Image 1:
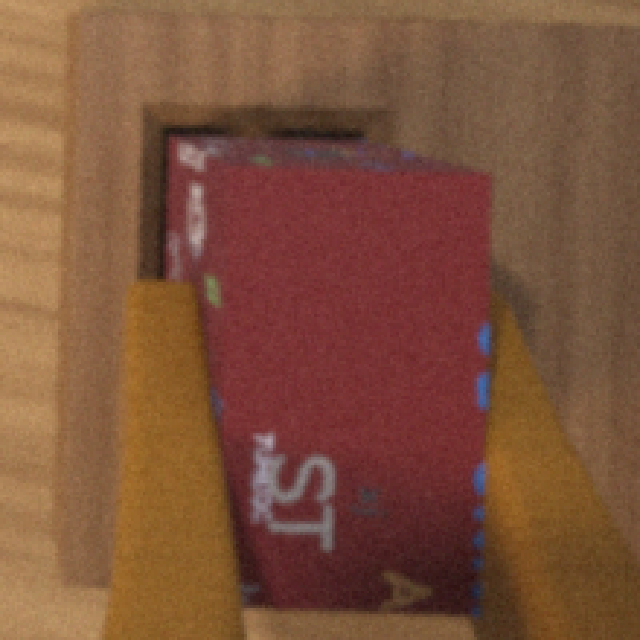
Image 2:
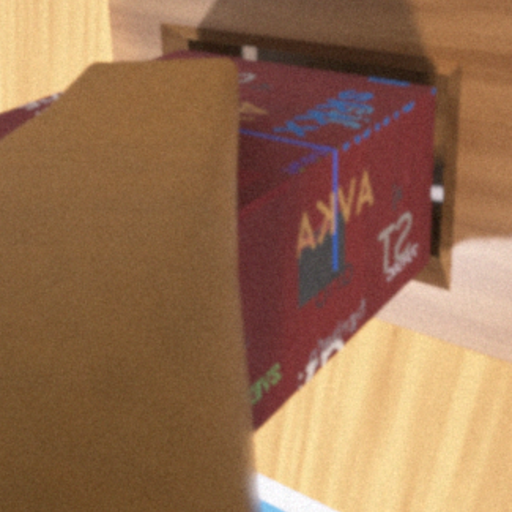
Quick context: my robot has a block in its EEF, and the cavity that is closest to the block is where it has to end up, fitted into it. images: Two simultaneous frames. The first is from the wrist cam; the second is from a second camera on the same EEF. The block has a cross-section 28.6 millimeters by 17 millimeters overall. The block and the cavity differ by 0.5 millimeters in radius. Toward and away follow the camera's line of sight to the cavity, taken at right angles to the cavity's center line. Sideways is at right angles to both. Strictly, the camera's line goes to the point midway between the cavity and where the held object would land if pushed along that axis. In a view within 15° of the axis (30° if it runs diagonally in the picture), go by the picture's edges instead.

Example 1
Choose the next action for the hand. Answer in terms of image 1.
It's lined up and straight, so guide it straight in.
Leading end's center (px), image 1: [263, 303]
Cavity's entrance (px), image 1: [263, 299]
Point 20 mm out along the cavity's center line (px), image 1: [309, 342]
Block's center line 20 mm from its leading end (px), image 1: [309, 347]
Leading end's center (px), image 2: [297, 149]
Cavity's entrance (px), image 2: [295, 147]
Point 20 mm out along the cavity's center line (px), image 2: [163, 223]
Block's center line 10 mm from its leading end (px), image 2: [238, 183]
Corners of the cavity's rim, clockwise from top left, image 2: [175, 42], [438, 80], [431, 266], [185, 198]
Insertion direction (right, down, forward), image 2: [0.59, -0.29, 0.75]
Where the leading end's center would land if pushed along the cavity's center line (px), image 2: [298, 148]
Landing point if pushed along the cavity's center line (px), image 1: [262, 303]
